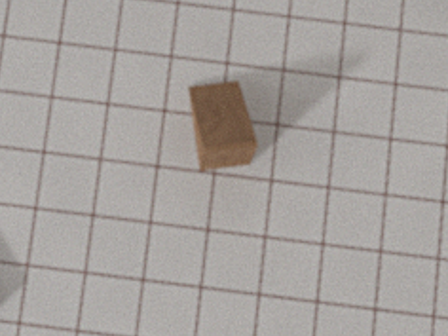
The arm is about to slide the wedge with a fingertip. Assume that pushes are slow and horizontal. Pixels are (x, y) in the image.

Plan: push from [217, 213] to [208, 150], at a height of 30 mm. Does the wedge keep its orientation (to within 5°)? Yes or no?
No
